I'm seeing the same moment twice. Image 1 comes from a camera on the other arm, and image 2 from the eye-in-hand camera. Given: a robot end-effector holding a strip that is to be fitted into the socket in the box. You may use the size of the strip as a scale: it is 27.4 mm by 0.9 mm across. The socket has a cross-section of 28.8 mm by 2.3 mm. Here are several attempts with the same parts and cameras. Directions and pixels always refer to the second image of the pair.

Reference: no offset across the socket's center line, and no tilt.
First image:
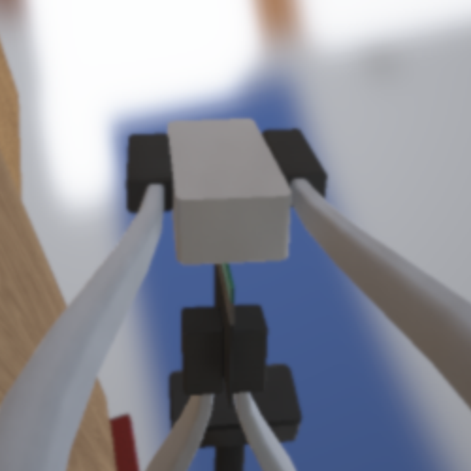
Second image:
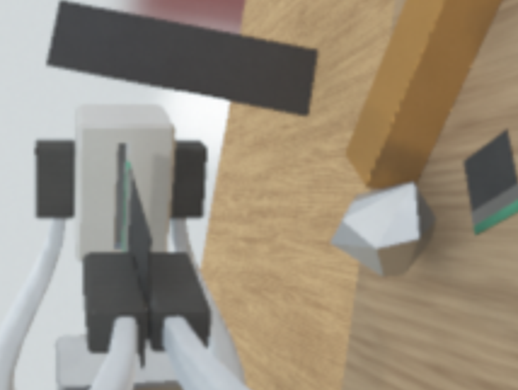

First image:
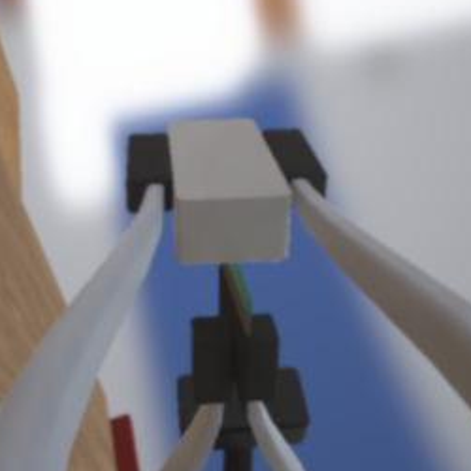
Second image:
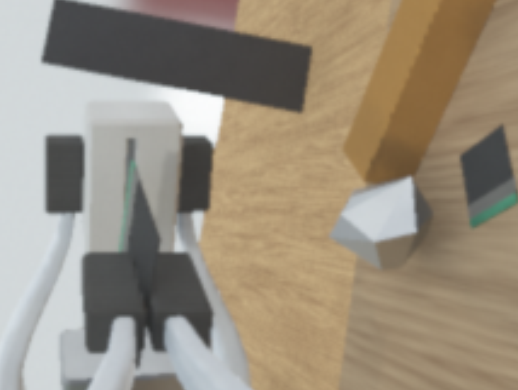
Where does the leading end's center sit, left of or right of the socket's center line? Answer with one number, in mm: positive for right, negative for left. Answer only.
-2.5
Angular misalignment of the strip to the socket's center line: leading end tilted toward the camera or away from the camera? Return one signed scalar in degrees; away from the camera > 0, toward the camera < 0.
0
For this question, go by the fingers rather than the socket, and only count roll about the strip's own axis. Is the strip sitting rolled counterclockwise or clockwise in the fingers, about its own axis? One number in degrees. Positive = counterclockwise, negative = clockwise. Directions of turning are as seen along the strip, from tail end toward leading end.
-5
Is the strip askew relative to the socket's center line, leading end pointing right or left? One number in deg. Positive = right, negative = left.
0
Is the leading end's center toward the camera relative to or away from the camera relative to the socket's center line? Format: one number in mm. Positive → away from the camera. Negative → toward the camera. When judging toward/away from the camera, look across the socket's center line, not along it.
-1.0
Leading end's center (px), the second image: x=125, y=216
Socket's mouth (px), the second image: x=129, y=192

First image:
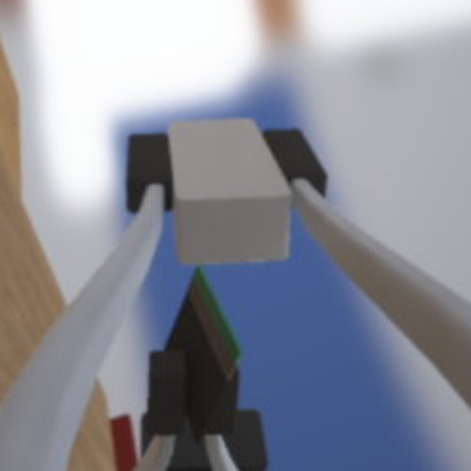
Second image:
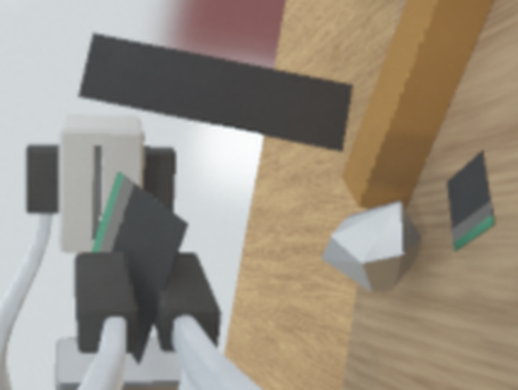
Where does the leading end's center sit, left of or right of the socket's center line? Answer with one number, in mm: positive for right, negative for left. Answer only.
+0.6
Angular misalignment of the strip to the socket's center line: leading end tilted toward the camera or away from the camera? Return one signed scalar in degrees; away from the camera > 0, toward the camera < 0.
+4
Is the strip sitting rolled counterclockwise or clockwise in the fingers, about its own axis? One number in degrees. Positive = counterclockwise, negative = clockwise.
-18
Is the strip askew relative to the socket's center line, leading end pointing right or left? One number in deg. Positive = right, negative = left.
-18
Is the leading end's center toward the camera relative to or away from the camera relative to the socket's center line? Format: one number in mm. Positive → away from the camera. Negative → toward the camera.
-4.8
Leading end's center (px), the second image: x=100, y=227
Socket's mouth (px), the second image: x=97, y=194
